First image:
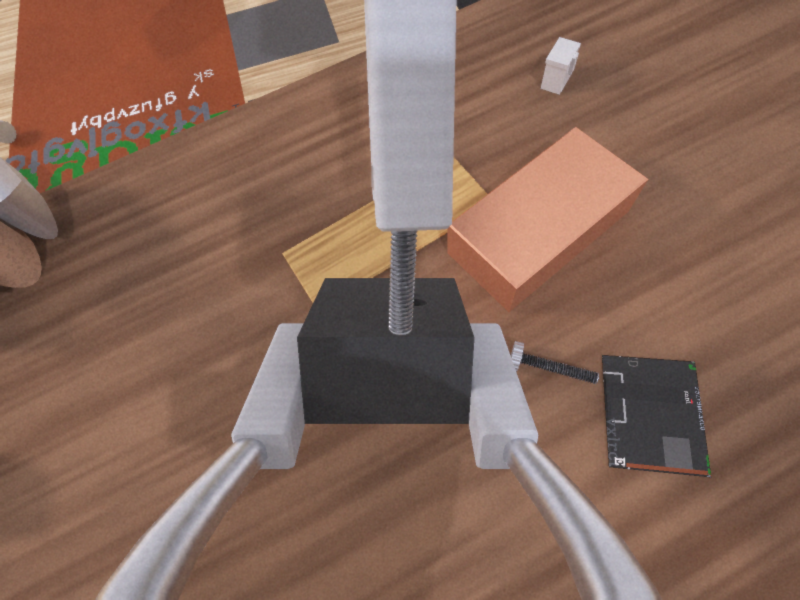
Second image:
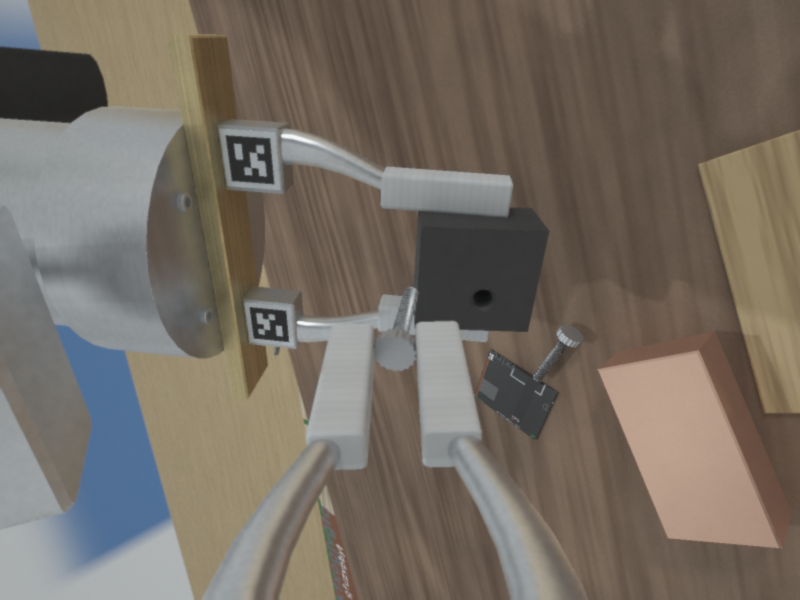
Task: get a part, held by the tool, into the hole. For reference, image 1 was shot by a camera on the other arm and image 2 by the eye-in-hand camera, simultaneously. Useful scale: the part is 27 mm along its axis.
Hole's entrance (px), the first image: (413, 299)
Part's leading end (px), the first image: (400, 329)
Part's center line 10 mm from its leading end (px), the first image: (402, 275)
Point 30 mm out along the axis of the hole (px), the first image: (415, 146)
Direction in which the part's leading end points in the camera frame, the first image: [-0.03, 0.86, 0.52]
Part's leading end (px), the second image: (411, 292)
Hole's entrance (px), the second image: (483, 300)
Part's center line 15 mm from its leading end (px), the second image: (402, 324)
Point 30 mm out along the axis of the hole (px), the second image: (504, 367)
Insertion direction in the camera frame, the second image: [-0.01, -0.51, 0.86]
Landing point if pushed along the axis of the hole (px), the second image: (410, 288)
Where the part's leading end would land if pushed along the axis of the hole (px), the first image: (400, 341)
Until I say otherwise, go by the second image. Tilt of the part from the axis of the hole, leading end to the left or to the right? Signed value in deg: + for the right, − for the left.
9
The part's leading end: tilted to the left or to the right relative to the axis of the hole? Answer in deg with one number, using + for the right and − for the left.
9
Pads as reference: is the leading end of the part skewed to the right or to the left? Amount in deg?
9 deg right
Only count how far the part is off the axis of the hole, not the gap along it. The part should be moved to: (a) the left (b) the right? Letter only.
b
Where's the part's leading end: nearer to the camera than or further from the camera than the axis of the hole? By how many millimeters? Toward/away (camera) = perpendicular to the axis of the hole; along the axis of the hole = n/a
7.7 mm nearer
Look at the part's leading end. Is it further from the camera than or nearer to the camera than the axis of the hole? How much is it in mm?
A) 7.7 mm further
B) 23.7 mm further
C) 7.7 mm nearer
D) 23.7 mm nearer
C
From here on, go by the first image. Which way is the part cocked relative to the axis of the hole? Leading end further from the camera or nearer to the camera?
Further
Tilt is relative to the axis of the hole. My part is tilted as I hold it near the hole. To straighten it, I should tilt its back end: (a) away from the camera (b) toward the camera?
a
